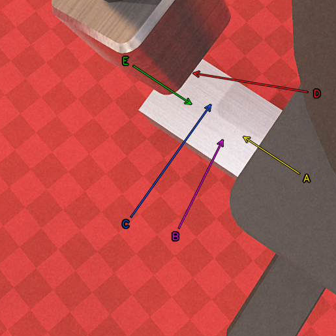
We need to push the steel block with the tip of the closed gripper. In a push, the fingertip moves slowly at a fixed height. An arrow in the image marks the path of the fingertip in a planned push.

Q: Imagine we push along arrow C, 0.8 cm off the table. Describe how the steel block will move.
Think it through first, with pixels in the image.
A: The push goes from (131, 216) to (210, 105).
In the image, it goes mostly up.
The center of mass is at (214, 119).
The push's line passes left of the center of mass.
Pushing up, left of the center of mass, turns it clockwise.
Answer: It slides, and turns clockwise by about 30° (seen from above).
